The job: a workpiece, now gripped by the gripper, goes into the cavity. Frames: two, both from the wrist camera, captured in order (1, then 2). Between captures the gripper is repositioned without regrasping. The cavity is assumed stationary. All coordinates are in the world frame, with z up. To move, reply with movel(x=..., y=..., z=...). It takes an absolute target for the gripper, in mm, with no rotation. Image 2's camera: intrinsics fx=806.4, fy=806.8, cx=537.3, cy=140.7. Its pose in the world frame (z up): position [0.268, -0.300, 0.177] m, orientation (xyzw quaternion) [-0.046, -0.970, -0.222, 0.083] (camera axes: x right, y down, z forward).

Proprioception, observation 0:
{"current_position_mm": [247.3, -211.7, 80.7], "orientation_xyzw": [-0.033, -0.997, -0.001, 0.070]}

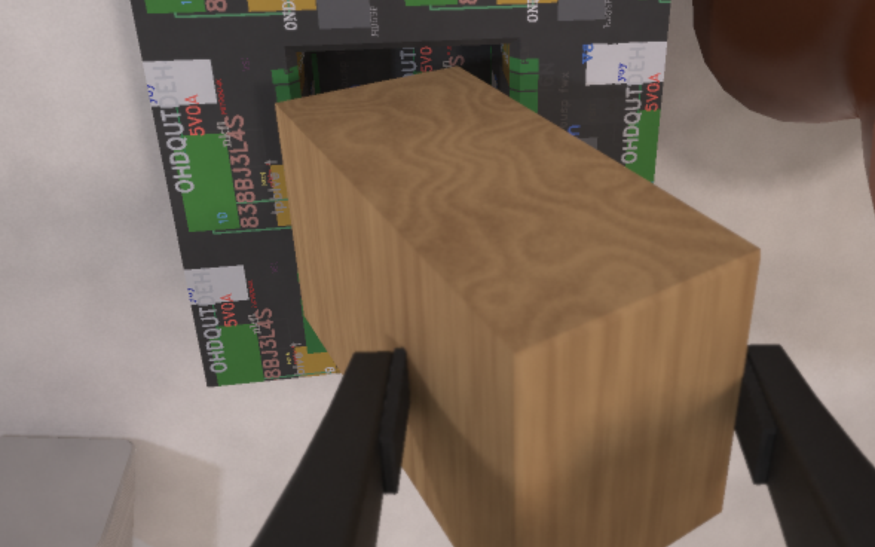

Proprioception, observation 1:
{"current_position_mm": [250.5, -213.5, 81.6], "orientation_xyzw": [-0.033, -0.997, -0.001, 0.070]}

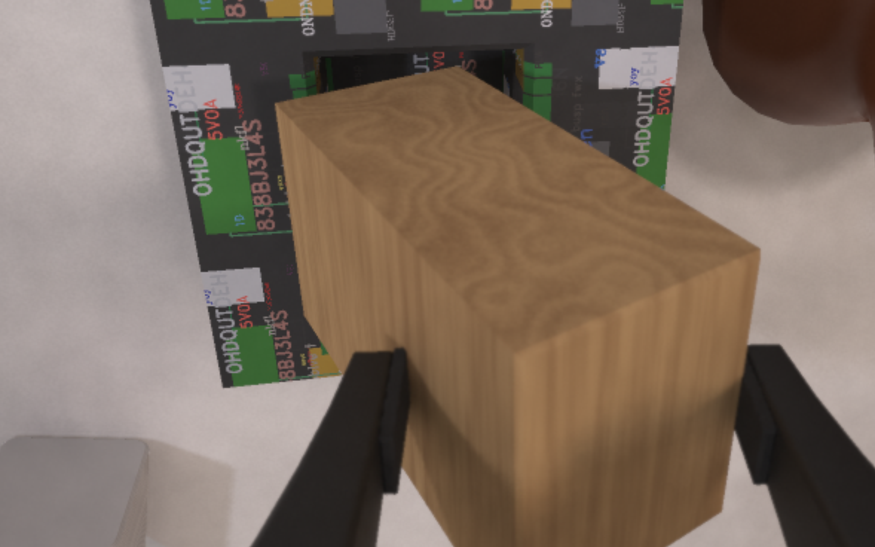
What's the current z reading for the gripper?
81.6
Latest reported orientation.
[-0.033, -0.997, -0.001, 0.070]
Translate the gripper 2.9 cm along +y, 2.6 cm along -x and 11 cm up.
movel(x=224.5, y=-184.5, z=191.6)
